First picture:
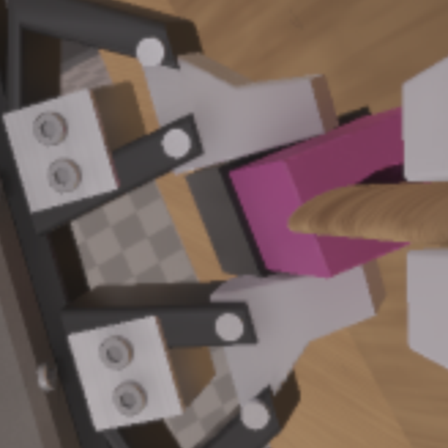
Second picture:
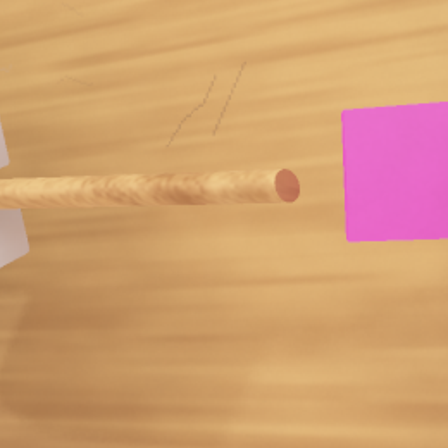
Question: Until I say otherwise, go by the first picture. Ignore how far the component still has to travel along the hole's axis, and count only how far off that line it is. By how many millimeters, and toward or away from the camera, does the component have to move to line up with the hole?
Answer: 11 mm away from the camera.
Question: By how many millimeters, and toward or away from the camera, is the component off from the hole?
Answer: 11 mm toward the camera.
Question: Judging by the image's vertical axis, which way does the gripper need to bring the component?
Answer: Up
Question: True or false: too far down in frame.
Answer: True
